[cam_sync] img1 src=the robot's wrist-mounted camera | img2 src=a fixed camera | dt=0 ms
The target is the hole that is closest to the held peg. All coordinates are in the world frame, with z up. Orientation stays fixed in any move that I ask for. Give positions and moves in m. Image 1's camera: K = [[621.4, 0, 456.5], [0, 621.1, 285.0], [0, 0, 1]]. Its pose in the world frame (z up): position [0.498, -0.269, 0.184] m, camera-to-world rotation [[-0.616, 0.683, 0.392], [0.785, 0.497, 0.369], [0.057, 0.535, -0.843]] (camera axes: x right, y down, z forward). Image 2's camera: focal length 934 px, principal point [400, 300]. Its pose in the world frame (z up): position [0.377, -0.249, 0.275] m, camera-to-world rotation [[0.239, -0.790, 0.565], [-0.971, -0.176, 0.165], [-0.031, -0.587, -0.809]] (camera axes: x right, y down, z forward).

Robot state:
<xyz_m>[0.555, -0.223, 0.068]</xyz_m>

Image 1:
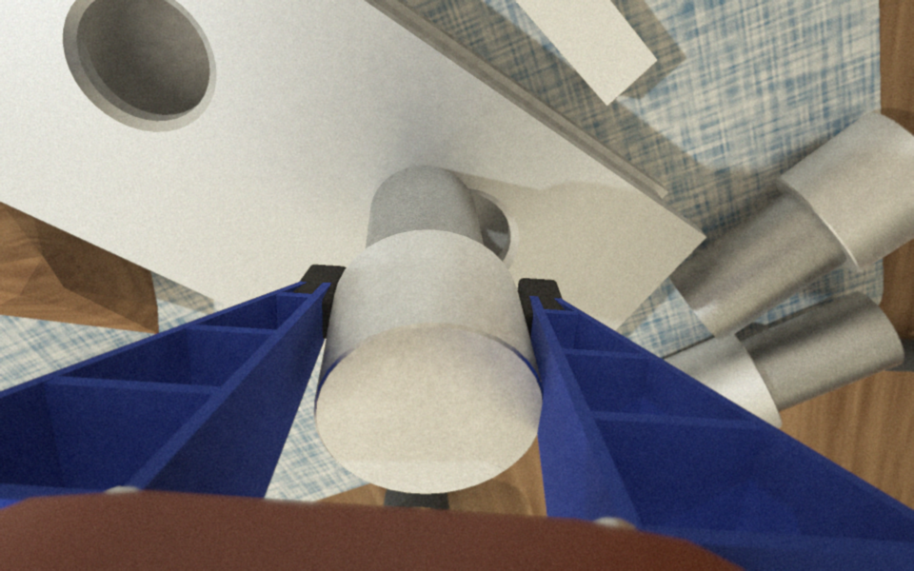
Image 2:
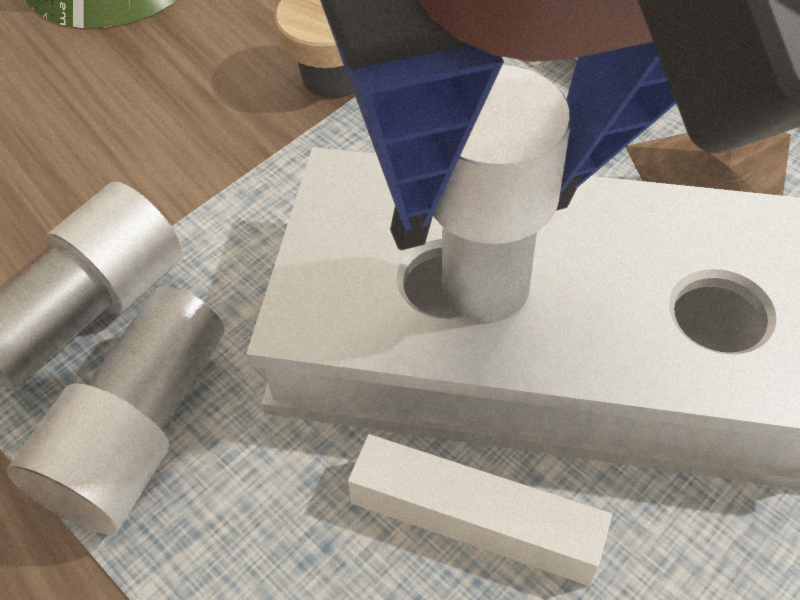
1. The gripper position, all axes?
[0.555, -0.223, 0.068]
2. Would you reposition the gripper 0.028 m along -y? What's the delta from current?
[0.000, -0.028, 0.000]
